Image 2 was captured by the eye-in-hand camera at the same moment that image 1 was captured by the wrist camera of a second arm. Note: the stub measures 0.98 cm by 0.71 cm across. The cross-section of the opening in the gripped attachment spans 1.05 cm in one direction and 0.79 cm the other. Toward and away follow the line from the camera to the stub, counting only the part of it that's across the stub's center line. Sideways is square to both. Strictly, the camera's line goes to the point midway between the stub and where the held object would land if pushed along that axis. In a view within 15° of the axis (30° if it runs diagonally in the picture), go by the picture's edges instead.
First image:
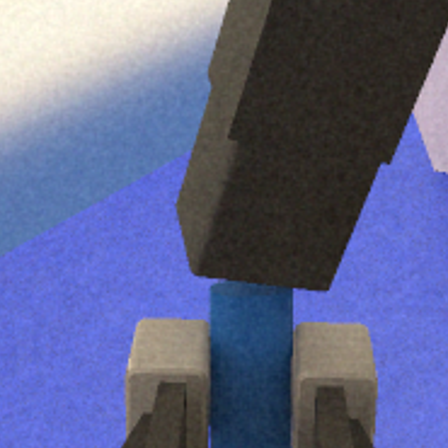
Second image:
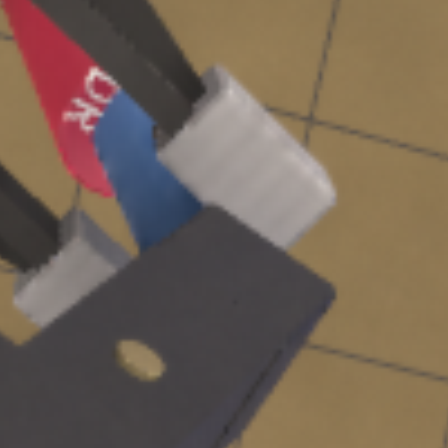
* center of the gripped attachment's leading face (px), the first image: (250, 248)
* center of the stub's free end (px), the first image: (251, 287)
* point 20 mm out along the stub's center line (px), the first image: (250, 113)
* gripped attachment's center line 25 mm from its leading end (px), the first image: (319, 56)
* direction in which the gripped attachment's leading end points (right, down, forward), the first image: [-0.28, 0.74, 0.62]
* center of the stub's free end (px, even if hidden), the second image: (218, 301)
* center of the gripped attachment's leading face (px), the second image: (227, 318)
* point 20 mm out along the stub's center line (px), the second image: (257, 378)
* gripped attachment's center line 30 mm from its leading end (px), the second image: (113, 422)
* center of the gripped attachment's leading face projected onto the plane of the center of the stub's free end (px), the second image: (218, 301)
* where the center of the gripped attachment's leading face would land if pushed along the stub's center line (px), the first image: (251, 287)
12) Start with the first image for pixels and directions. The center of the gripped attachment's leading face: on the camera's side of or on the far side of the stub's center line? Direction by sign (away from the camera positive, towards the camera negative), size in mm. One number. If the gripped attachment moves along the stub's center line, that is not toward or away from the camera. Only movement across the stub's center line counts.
0
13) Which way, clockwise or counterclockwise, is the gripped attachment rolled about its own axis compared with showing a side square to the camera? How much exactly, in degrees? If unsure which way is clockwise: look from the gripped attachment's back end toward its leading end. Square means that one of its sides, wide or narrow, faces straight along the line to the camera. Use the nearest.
counterclockwise, 22°
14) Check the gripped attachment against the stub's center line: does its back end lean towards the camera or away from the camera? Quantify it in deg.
towards, 21°
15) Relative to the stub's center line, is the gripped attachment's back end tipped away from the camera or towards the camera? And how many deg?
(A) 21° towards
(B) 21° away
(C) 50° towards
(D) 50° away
A
